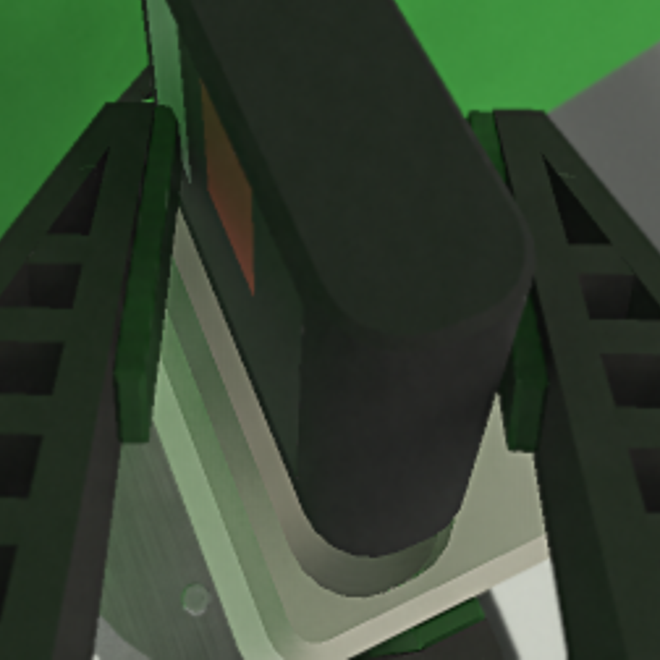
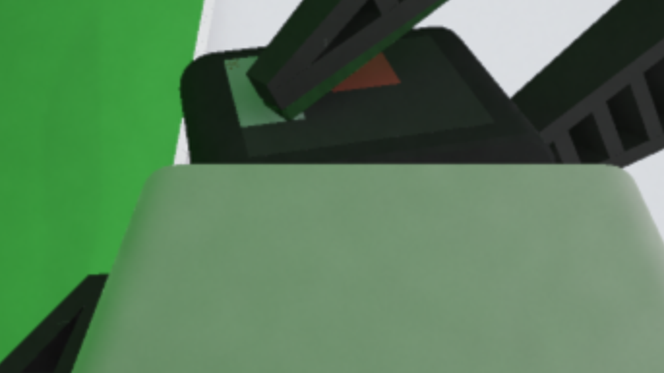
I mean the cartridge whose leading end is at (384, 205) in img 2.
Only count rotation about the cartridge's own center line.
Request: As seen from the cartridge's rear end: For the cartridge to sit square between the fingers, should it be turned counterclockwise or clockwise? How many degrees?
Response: Clockwise, 23 degrees
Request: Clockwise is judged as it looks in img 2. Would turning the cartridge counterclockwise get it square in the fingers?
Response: Yes
